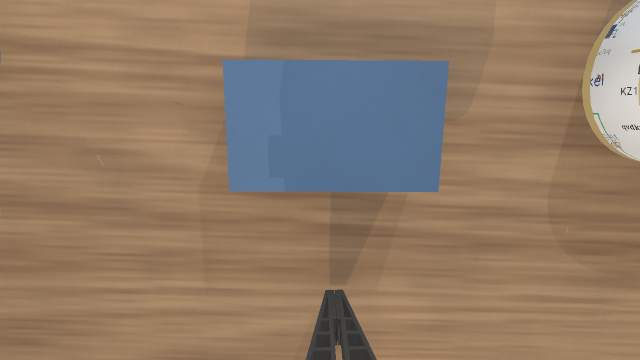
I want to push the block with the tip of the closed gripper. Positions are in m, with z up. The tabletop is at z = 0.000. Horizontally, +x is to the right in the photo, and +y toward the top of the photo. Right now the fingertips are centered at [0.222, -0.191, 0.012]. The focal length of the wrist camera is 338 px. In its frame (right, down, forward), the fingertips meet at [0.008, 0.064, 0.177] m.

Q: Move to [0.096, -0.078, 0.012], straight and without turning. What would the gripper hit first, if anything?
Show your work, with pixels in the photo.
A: Path of the gripper's tip: [334, 302] to [58, 78]
Height above the table: 0.012 m to 0.012 m
Nothing is in the way.
Answer: Nothing
